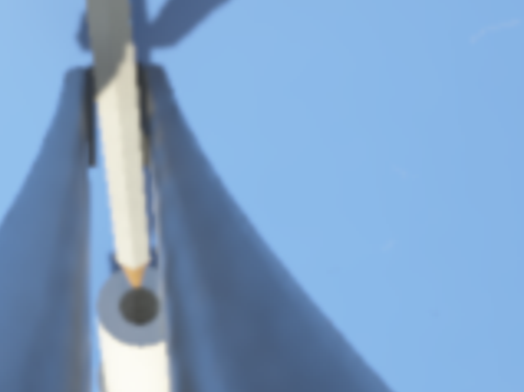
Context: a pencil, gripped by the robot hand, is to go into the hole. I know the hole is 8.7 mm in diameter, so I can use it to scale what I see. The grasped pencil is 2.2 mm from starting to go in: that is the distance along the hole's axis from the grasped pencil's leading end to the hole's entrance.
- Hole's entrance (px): (139, 305)
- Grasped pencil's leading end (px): (137, 291)
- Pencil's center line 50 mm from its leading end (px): (123, 160)
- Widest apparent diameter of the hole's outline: 42 px
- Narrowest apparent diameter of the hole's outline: 39 px
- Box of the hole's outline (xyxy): [119, 286, 160, 325]
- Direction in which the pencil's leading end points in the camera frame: [0.10, 0.66, 0.75]
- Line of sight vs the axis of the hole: 24.0°
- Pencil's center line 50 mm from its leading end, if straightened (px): (129, 166)
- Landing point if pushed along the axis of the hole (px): (137, 295)
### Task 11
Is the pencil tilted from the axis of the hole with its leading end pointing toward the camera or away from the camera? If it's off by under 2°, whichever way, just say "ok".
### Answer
ok
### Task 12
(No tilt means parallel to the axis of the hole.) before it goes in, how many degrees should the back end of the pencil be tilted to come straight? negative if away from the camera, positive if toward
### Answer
+1.6°
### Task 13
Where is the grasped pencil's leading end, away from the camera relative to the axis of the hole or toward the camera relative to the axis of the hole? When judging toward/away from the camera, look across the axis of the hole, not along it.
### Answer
Away
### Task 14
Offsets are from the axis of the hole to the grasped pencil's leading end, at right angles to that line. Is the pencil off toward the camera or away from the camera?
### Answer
away from the camera
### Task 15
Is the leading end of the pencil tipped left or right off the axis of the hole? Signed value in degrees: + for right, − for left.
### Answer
+1.1
